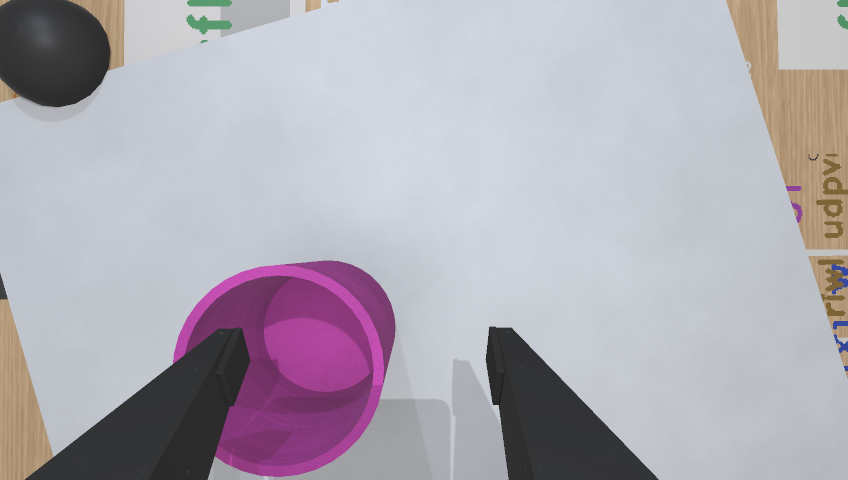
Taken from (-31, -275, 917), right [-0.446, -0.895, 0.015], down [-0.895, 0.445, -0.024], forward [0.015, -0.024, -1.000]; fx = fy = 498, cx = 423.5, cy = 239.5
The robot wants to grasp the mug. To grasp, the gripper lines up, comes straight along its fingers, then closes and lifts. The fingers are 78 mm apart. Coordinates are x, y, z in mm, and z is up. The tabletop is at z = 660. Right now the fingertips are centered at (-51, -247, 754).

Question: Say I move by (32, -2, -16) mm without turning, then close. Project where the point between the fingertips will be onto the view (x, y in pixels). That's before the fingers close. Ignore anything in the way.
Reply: (335, 251)

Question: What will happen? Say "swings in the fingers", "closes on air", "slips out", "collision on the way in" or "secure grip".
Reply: collision on the way in

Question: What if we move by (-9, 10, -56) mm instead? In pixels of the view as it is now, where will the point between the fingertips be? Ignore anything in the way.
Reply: (368, 349)

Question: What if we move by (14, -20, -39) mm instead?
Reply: (406, 271)
